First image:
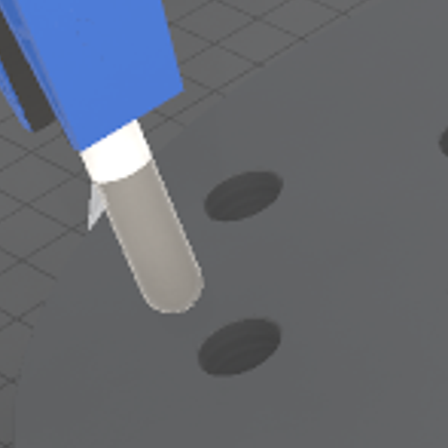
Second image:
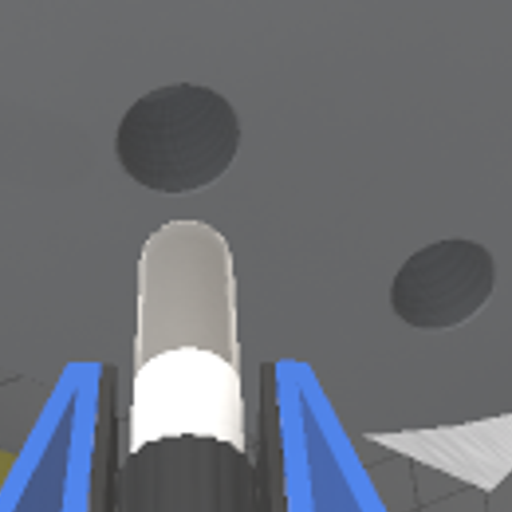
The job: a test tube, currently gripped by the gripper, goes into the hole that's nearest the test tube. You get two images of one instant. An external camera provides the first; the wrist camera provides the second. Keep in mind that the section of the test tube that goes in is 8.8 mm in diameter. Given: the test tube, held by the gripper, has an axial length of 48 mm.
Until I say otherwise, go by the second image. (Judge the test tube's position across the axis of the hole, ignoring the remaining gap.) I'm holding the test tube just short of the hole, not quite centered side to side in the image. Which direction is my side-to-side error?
Leftward.
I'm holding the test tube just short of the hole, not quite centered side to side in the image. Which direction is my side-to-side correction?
Rightward.
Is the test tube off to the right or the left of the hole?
It's off to the left.
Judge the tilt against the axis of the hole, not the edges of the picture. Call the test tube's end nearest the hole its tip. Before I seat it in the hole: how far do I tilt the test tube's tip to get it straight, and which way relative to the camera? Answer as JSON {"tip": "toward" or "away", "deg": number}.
{"tip": "toward", "deg": 4}
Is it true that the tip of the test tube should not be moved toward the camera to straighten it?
No
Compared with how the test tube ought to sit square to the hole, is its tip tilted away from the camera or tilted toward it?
Away from the camera
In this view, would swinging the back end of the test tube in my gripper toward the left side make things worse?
Yes
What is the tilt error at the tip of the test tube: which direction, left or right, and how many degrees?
Right, 8°
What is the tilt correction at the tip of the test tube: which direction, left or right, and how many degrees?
Left, 8°
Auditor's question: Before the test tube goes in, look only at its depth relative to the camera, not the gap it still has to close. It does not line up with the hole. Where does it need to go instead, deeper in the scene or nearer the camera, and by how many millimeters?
Nearer the camera, 5.0 mm
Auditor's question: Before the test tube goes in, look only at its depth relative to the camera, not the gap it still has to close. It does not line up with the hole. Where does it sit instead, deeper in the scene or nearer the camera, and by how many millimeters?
Deeper in the scene, 5.0 mm
